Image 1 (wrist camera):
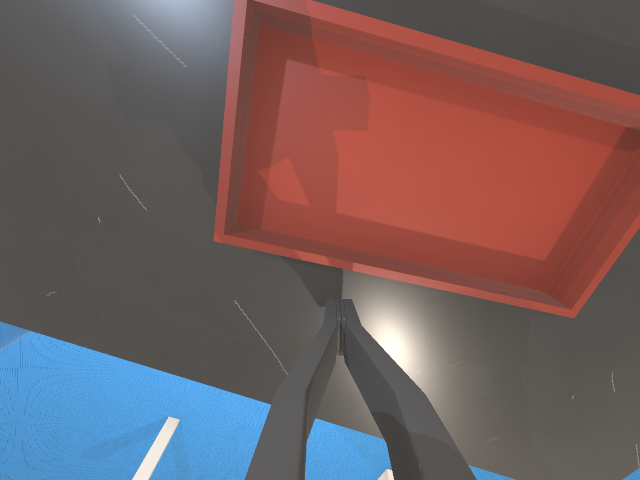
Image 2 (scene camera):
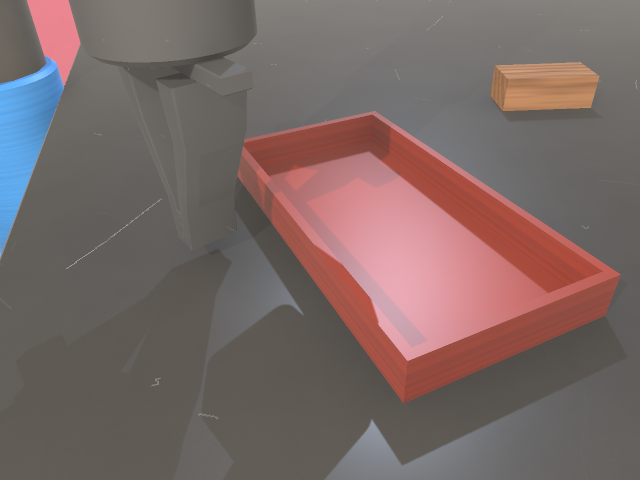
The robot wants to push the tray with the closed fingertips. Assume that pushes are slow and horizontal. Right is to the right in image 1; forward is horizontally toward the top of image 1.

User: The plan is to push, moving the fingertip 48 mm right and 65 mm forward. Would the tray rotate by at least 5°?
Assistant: Yes
